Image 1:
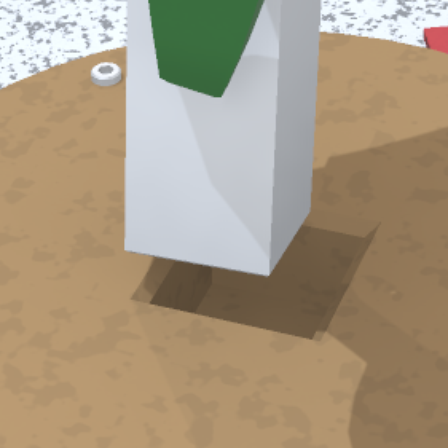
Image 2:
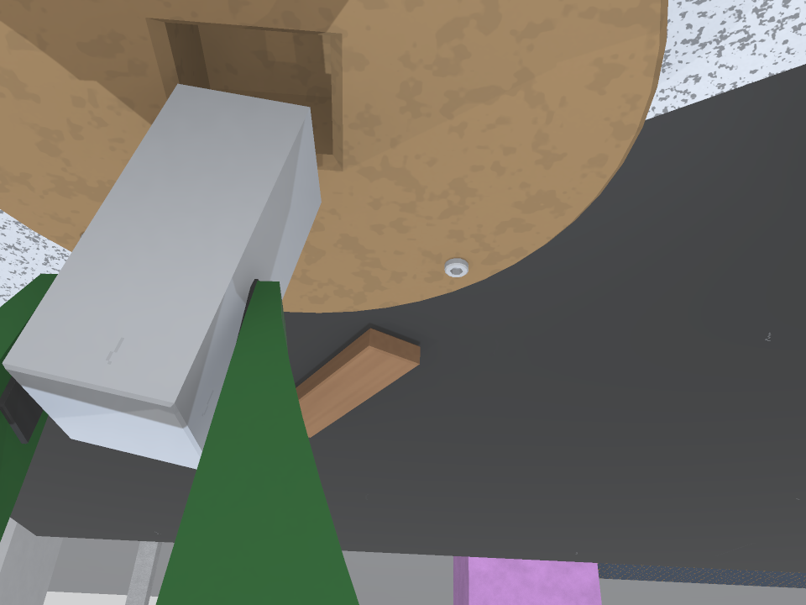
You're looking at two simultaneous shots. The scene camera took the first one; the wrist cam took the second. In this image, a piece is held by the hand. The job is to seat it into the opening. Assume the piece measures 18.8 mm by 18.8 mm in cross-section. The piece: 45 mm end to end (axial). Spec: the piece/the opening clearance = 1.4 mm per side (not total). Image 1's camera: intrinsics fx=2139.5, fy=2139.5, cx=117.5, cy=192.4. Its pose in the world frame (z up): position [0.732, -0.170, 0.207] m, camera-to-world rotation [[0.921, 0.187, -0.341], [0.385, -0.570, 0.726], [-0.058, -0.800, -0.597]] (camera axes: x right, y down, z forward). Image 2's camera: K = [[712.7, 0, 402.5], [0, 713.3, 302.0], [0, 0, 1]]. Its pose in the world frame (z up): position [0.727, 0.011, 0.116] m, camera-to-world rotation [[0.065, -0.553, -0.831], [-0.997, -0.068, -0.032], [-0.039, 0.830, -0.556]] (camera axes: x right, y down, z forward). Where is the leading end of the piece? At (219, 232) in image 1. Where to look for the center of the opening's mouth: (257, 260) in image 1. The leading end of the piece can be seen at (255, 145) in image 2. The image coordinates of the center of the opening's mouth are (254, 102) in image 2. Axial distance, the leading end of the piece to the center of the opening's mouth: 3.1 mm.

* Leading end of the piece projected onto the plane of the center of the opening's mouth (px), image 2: (258, 130)
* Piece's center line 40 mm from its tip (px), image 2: (135, 383)
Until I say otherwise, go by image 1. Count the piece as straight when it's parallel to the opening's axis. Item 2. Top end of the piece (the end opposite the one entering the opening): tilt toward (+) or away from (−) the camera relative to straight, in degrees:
-11°
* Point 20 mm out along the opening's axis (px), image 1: (254, 132)
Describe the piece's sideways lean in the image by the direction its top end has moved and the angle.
Right, 3°
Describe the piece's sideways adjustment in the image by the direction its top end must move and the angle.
Left, 3°
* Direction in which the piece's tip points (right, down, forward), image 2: [0.23, -0.81, 0.54]
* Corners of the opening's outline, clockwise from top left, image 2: (161, 30), (329, 43), (332, 162), (191, 152)
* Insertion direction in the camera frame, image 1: [0.06, 0.80, 0.60]
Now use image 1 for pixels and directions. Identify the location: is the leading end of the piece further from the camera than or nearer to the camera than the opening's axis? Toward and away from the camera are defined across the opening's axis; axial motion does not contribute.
Further
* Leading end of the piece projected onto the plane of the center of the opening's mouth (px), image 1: (219, 252)
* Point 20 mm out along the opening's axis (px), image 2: (230, 209)
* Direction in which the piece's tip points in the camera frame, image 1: [-0.01, 0.90, 0.44]
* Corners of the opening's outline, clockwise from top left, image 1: (208, 195), (364, 227), (311, 329), (147, 294)
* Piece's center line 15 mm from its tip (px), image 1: (222, 125)
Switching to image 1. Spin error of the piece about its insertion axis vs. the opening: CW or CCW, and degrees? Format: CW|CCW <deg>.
CCW 3
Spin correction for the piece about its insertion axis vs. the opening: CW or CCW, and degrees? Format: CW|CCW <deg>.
CW 3
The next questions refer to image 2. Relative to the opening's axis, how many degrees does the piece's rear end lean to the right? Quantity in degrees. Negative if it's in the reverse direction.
-11
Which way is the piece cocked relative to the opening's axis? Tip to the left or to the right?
Right
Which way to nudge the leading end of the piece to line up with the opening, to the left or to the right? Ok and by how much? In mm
Left, 1.3 mm
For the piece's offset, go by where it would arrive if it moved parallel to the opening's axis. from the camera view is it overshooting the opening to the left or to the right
to the right
